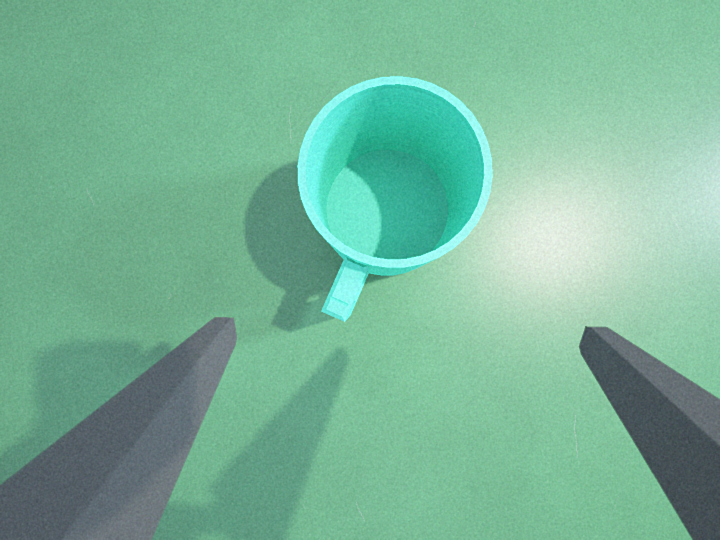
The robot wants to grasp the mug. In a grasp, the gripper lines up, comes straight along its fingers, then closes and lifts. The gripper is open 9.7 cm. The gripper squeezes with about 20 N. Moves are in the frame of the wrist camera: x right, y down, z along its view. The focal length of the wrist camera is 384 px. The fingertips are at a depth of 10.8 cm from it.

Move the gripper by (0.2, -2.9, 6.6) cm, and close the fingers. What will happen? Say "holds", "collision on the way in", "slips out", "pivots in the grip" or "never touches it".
slips out

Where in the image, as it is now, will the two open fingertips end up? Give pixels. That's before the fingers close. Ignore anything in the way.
(286, 242) and (500, 246)

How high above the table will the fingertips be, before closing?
7.3 cm
